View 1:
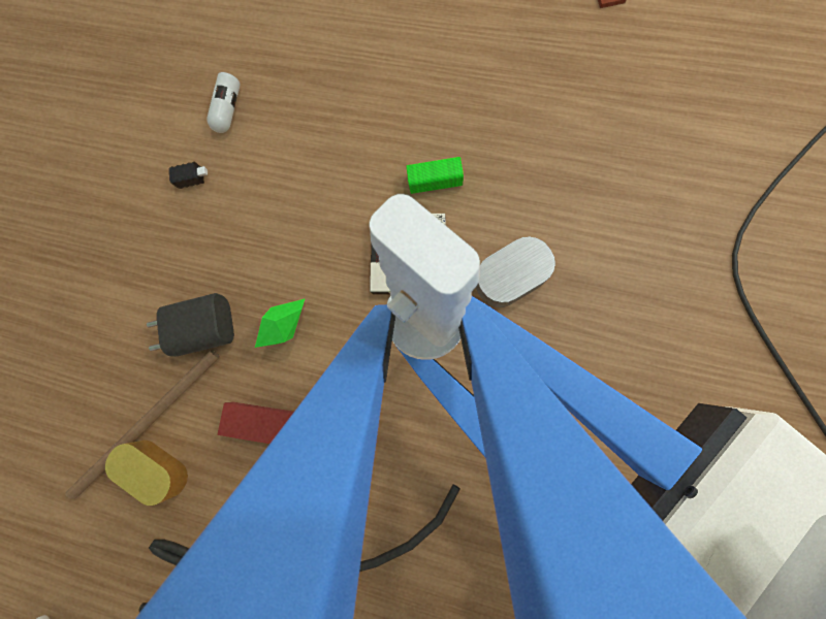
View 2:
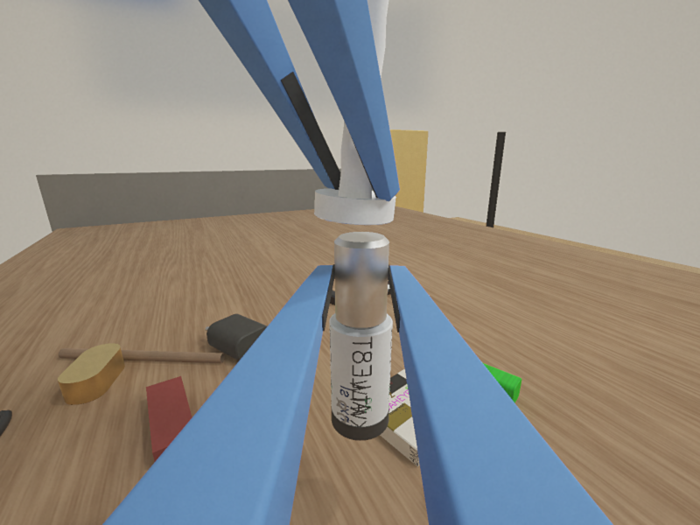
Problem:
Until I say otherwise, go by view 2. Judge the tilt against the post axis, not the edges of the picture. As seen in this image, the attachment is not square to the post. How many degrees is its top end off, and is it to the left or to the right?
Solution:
4 degrees, to the right
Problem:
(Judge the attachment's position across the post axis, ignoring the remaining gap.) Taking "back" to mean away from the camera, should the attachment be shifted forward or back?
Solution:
back
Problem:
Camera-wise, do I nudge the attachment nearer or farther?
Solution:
farther
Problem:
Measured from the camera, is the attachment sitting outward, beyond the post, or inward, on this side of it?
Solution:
Inward
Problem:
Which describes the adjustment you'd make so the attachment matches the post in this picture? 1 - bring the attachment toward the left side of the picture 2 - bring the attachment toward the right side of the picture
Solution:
2
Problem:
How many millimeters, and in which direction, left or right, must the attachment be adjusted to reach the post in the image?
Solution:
3.1 mm, right
